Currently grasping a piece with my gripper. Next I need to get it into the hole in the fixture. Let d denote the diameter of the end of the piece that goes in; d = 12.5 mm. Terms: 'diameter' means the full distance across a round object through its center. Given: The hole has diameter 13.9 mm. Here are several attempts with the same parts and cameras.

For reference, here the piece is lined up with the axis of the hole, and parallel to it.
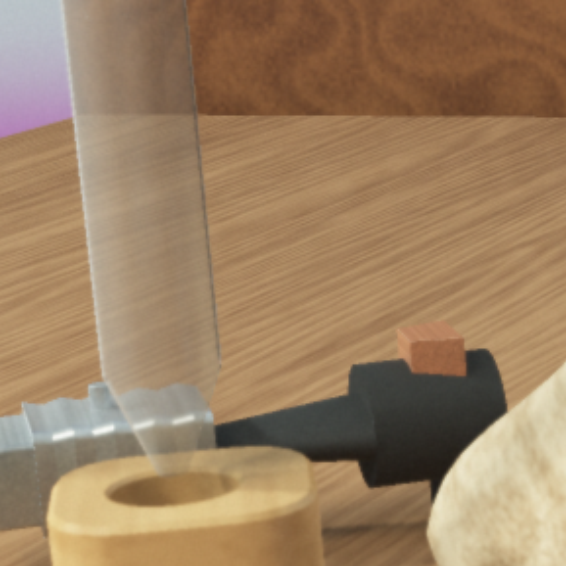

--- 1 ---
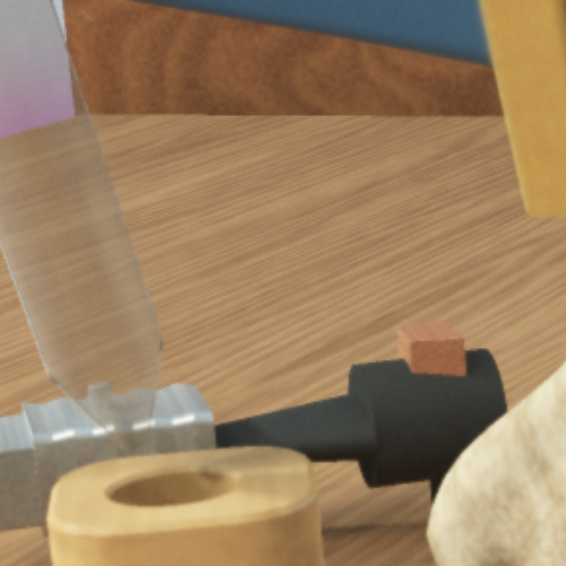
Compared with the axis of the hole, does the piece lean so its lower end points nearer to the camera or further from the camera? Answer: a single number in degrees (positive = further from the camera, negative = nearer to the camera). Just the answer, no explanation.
18
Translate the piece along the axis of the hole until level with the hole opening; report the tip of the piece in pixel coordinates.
[139, 484]
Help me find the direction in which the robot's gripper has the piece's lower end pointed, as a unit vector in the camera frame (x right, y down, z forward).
[0.19, 0.79, 0.58]
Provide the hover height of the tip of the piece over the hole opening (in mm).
4.8 mm

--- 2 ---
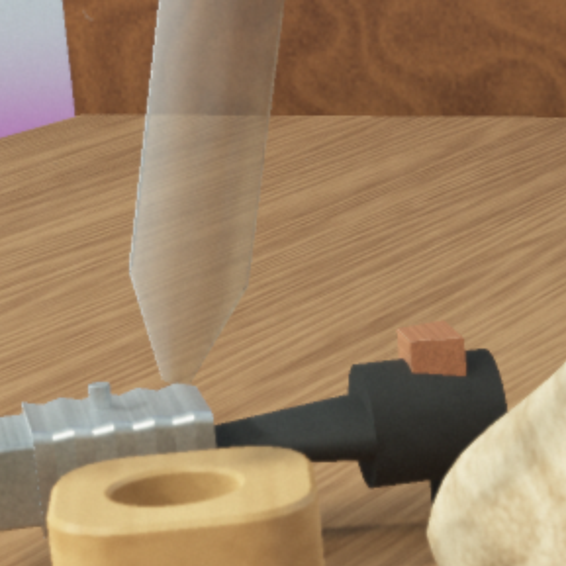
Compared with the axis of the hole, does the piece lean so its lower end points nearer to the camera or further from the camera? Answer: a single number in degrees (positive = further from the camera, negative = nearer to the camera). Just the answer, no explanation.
3
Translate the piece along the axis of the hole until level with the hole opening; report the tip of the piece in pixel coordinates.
[186, 478]
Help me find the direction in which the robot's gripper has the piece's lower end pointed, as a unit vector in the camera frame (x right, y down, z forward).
[-0.15, 0.94, 0.30]
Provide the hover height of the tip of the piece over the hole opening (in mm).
11.0 mm

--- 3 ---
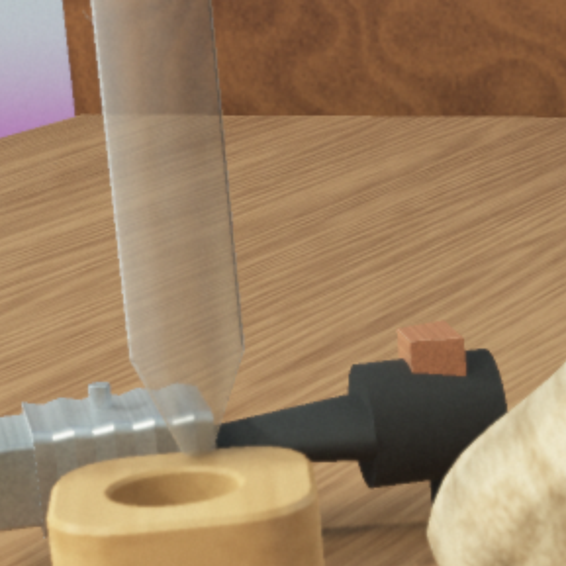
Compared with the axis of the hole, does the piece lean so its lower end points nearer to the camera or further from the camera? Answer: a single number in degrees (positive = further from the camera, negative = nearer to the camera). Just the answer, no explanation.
0
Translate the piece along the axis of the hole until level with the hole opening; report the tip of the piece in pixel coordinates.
[197, 455]
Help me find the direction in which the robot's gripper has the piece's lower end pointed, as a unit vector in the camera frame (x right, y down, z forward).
[0.06, 0.96, 0.28]
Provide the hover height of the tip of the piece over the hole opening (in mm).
0.4 mm
